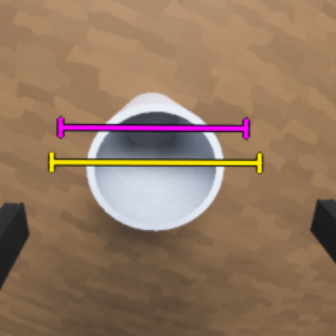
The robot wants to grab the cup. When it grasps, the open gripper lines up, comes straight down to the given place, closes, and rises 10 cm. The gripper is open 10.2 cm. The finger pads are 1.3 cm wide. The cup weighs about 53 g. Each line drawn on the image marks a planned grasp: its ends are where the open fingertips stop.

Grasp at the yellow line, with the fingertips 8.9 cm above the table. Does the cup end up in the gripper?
Yes.
